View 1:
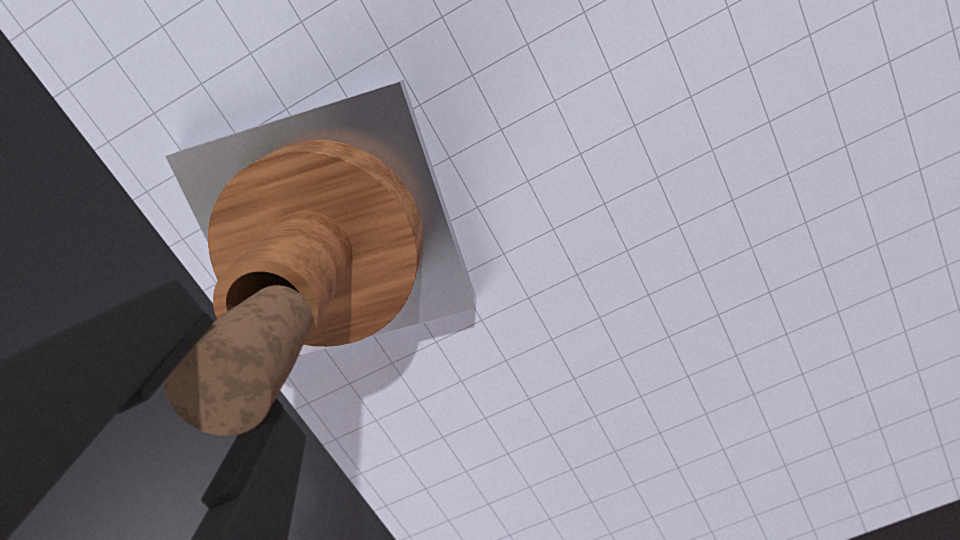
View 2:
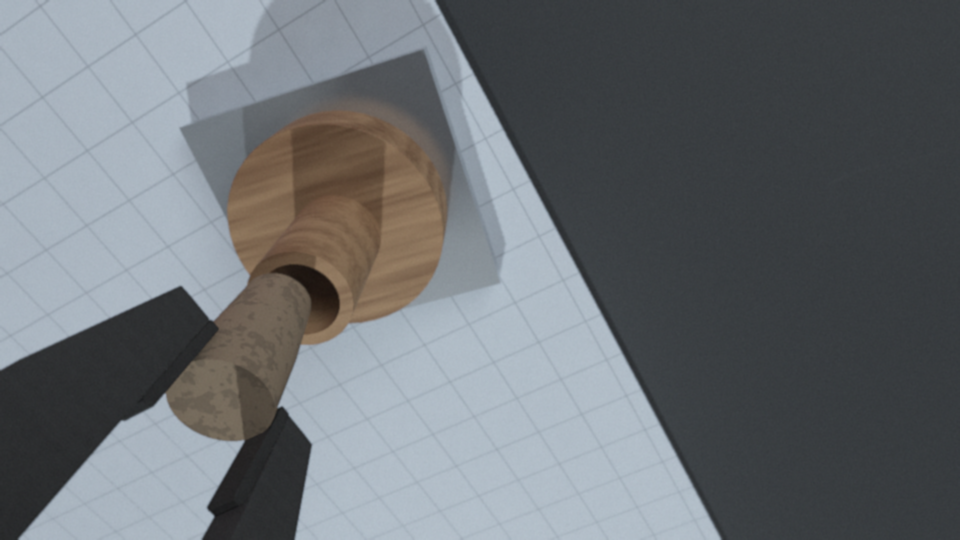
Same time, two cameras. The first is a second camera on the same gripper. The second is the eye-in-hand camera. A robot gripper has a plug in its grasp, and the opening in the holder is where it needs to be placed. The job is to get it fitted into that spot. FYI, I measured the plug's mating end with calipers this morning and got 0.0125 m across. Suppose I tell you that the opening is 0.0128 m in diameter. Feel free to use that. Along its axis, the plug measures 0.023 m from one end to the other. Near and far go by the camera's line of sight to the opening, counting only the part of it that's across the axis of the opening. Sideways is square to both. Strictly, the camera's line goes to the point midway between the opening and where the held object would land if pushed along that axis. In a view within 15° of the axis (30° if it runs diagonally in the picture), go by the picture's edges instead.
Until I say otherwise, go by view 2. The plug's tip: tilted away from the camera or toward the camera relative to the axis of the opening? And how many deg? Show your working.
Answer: Tip at (278, 301)
20 mm back along its center line: (230, 384)
If it were straight, that would be at (228, 377)
The difference has a component of 5.7 px away from the camera
At about 6.16 px/mm, that's 5.7 / 6.16 = 0.9 mm
Its rear end leans asin(0.9 / 20) = 3° that way, so its tip points toward the camera
=> Toward, 3°

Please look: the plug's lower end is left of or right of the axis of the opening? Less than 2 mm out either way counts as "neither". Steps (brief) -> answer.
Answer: Tip at (278, 301), opening at (299, 300)
Gap along the axis ≈ 1.6 mm
Pushed straight in, it lands at (281, 296)
Its miss has a component of 17.6 px left
Scale that way ≈ 6.46 px/mm
Offset = 17.6 / 6.46 = 2.7 mm
=> Left

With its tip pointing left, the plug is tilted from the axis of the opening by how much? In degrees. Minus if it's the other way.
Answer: 2
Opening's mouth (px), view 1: (265, 307)
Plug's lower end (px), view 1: (280, 315)
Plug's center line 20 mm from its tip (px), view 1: (228, 376)
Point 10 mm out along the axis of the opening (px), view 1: (242, 337)
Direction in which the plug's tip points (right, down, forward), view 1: [0.02, -0.31, 0.95]
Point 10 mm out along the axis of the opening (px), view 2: (280, 333)
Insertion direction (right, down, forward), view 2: [0.00, -0.44, 0.90]
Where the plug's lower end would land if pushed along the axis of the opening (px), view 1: (283, 311)

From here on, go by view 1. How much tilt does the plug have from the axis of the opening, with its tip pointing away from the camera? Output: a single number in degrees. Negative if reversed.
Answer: 2

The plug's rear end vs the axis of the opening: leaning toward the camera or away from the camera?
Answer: Toward
